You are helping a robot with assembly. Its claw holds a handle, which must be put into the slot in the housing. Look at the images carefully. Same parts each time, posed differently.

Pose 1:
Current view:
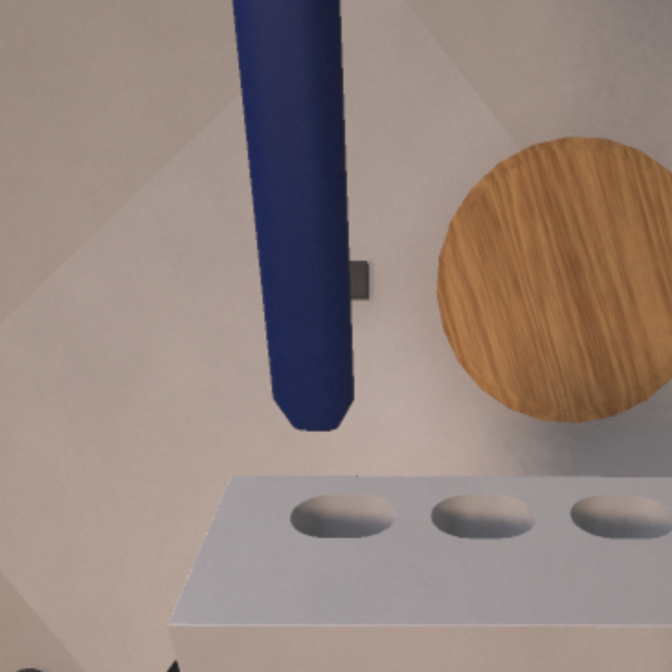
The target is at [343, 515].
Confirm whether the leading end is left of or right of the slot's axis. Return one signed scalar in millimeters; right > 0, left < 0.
-2.7
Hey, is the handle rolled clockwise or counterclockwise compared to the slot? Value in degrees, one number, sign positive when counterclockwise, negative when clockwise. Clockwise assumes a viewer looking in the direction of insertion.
-2
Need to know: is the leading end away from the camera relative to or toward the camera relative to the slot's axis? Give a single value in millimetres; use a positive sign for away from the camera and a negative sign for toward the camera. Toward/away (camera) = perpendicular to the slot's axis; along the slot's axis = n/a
1.4
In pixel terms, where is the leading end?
[315, 424]
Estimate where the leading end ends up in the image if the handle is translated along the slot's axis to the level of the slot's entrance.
[325, 511]

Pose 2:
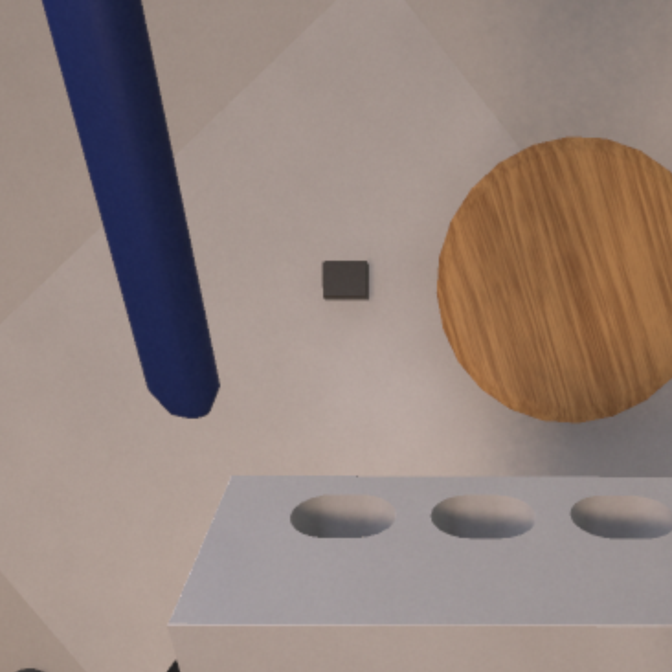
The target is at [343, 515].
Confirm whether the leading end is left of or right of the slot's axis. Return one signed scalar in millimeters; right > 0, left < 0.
-20.2
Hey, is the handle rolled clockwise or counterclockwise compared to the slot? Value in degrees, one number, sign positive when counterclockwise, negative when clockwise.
-20
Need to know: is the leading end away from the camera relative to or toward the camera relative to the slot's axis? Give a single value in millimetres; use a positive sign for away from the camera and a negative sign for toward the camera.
17.2
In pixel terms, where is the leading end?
[189, 410]
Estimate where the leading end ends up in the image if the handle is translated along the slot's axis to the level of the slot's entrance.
[203, 475]

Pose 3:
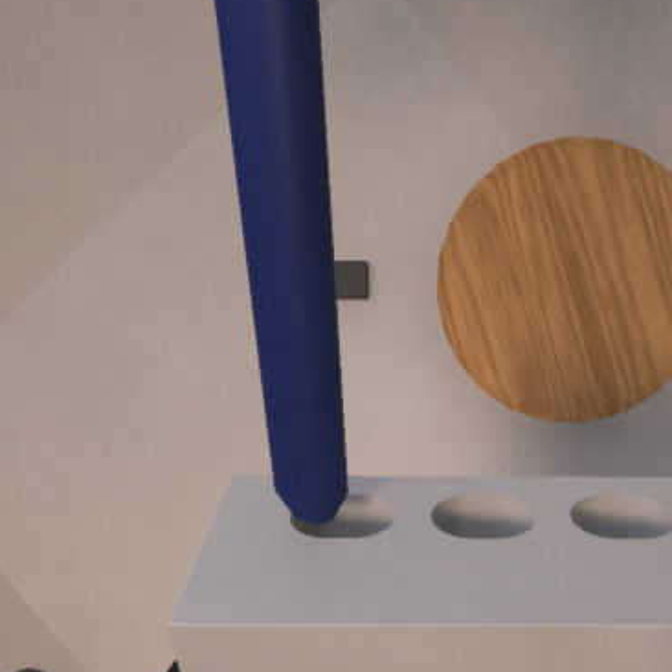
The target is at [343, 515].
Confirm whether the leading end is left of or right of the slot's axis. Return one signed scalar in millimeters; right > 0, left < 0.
-4.3
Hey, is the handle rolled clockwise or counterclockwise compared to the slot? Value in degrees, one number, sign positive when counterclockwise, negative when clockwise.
-30
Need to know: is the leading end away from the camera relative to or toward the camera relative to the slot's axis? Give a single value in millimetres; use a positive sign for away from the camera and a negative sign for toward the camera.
-2.5
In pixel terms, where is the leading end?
[313, 513]
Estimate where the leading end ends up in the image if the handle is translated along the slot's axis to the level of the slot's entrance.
[315, 527]

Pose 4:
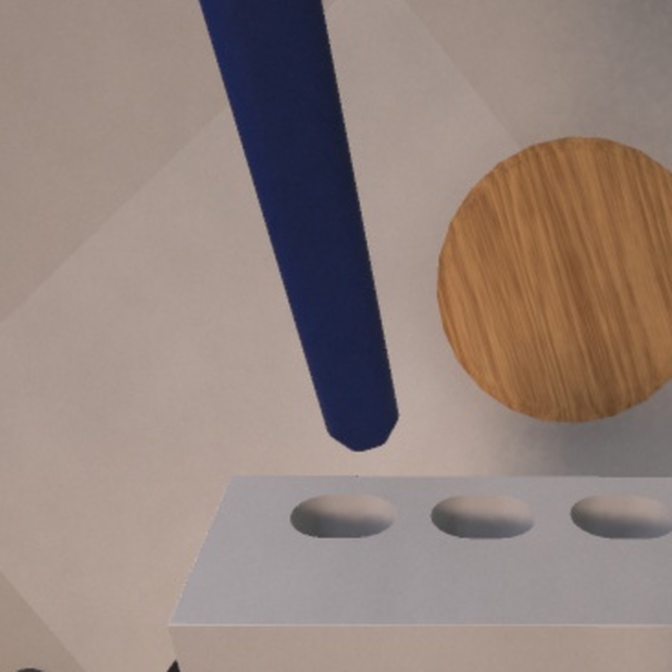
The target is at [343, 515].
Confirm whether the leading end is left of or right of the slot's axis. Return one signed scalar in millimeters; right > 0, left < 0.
4.5
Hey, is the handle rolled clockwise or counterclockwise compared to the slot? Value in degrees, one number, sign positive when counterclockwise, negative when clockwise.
17
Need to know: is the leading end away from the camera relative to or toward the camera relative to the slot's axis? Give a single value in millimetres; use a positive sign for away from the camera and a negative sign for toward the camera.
9.4
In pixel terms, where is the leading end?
[367, 439]
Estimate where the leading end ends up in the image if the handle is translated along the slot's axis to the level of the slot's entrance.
[370, 482]

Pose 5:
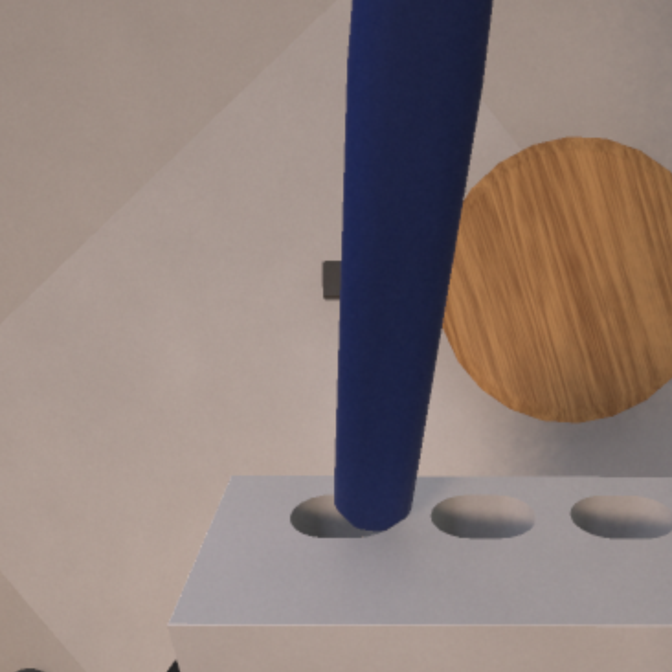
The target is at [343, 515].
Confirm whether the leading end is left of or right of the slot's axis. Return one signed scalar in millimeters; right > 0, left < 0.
4.1
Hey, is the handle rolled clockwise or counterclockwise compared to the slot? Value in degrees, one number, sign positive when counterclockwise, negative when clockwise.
-1
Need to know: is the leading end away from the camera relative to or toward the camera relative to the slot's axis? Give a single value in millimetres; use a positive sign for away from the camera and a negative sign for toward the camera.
-3.1
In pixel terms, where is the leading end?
[371, 518]
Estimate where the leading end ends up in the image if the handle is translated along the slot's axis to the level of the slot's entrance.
[371, 524]

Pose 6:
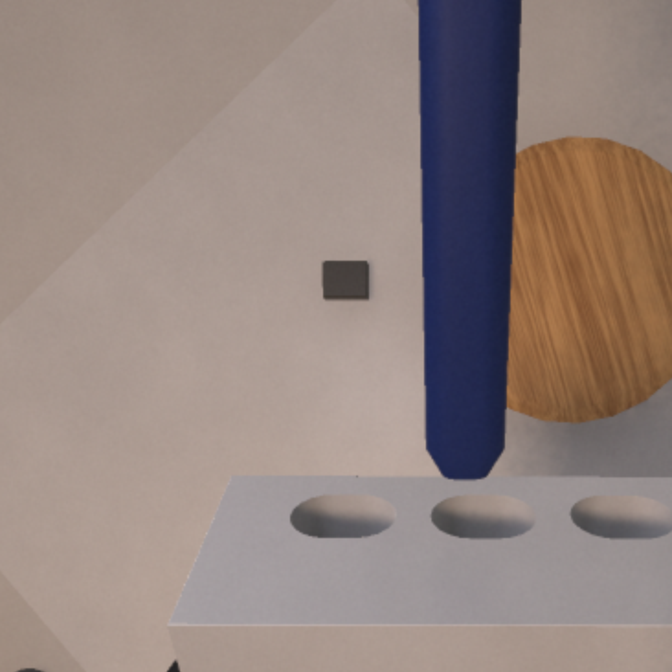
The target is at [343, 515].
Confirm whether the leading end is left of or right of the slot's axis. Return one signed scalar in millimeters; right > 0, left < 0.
18.0
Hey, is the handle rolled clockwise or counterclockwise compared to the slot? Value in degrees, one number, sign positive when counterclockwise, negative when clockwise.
0
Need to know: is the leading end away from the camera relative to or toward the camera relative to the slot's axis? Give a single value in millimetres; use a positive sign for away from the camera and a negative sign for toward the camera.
-2.0
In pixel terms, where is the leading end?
[464, 473]
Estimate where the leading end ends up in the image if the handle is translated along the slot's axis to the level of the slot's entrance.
[464, 519]

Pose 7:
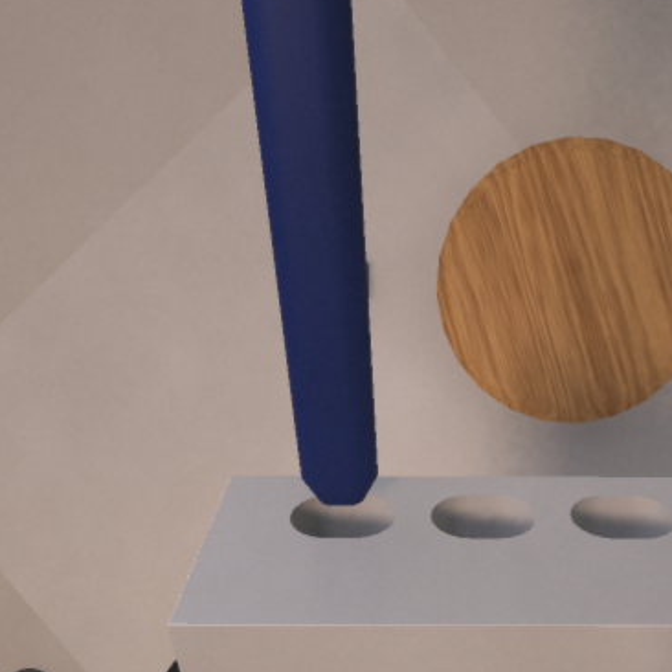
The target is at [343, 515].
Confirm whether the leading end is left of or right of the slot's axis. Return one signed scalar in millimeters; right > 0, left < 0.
0.0
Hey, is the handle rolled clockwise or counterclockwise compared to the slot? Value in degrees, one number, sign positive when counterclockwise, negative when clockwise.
0
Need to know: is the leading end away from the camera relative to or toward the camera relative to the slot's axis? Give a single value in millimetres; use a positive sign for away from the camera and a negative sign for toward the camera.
0.0
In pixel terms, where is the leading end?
[341, 497]
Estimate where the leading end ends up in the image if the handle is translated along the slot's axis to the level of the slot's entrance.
[343, 515]

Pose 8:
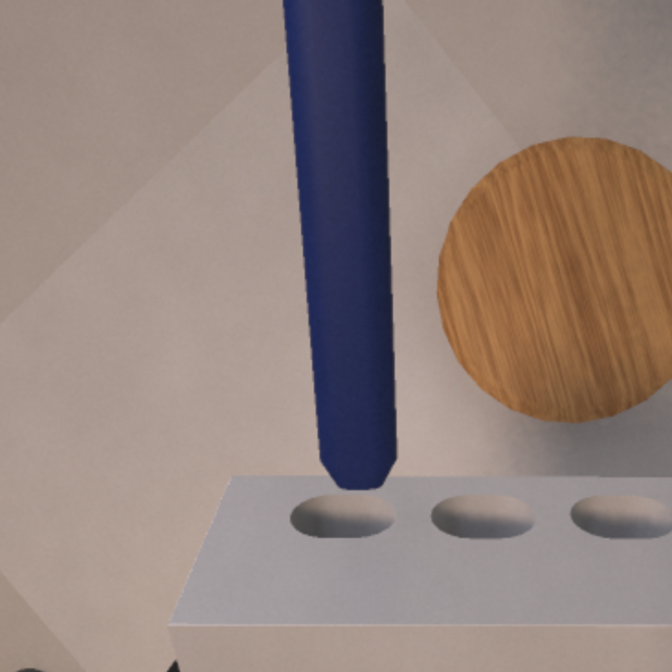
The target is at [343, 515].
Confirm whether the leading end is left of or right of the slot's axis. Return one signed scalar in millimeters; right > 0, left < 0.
2.8
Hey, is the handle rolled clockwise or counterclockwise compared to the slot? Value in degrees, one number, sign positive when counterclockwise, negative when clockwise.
2
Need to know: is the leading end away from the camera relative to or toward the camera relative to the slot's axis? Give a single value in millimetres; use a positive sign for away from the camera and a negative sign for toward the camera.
-0.5
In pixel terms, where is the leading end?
[360, 484]
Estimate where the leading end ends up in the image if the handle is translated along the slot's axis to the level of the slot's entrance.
[362, 515]
